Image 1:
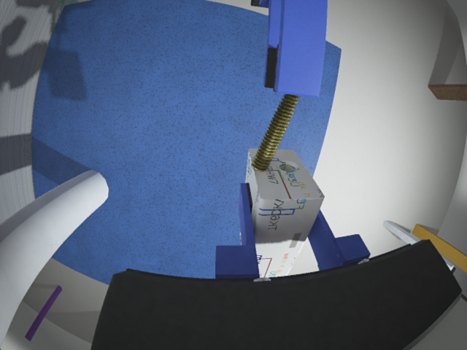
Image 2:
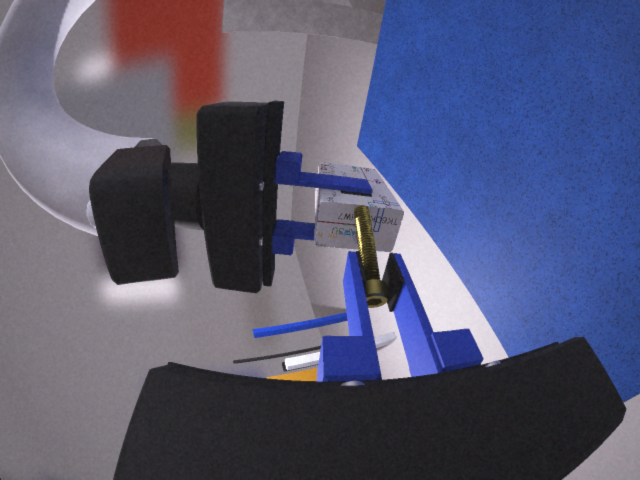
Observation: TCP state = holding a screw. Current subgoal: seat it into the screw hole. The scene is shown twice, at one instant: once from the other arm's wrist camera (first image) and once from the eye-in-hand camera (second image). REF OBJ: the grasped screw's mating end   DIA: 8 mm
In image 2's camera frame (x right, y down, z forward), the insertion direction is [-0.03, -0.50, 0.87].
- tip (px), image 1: [258, 167]
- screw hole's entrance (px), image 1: [288, 166]
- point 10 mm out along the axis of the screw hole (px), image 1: [291, 147]
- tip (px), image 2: [361, 210]
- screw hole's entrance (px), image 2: [362, 235]
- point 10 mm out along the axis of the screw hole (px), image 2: [366, 246]
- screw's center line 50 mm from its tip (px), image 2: [373, 299]
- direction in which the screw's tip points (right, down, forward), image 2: [0.00, -0.73, 0.68]
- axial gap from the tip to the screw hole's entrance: 1.2 mm
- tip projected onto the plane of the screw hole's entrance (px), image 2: [361, 209]
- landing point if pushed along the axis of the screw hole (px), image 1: [258, 169]
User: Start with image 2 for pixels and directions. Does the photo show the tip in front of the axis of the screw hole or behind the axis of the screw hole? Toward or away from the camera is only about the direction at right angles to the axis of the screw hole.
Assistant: in front
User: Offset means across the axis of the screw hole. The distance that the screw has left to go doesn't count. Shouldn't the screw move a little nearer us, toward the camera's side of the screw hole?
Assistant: No
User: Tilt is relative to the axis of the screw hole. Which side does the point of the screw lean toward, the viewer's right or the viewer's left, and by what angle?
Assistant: The viewer's right, 7°
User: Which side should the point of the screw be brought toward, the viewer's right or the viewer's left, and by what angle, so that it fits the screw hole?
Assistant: The viewer's left, 7°
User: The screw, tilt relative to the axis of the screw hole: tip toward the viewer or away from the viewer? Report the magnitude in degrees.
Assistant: toward, 16°
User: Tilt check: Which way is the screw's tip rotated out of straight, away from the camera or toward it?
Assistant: The tip is rotated 16° toward the camera.
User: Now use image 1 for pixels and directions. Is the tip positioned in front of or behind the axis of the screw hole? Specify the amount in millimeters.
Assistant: in front, 8.7 mm
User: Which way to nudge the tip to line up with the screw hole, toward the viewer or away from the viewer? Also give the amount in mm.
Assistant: away, 8.7 mm
